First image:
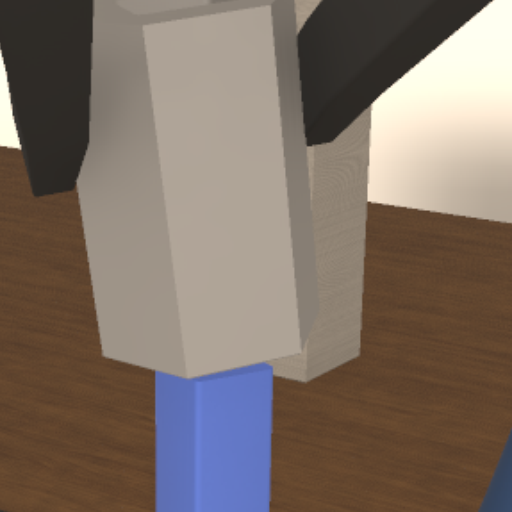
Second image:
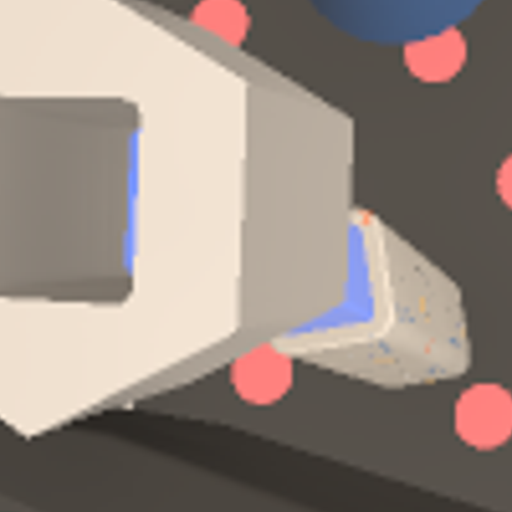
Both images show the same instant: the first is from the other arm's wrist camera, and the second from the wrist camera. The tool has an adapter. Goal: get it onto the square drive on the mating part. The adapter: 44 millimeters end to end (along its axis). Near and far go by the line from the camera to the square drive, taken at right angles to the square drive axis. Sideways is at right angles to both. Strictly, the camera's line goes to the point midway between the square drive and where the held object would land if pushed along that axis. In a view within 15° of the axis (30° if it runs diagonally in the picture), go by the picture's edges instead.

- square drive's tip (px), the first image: (213, 362)
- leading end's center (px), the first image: (213, 334)
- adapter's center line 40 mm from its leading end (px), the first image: (178, 33)
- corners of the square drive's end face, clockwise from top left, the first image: (152, 356), (229, 344), (275, 368), (197, 382)
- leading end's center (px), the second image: (199, 205)
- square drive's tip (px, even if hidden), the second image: (155, 190)
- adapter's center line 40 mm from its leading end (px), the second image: (58, 199)
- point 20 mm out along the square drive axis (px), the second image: (84, 153)
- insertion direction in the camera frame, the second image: [0.46, 0.18, 0.87]
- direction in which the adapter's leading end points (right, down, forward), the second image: [0.43, 0.04, 0.90]
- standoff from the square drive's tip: 6.2 mm
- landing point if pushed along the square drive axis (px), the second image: (217, 215)
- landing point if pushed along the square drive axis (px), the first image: (213, 377)
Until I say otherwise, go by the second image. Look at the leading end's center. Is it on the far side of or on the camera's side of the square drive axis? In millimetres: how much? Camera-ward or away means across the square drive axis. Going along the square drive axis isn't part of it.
camera's side, 6.4 mm
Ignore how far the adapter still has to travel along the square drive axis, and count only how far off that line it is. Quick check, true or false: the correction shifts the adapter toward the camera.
False
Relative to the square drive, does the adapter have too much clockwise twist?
Yes.
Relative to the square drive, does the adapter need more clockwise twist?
No.
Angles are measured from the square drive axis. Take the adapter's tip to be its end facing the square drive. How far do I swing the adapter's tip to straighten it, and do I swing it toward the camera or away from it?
5°, toward the camera
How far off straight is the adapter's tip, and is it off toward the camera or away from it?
5°, away from the camera
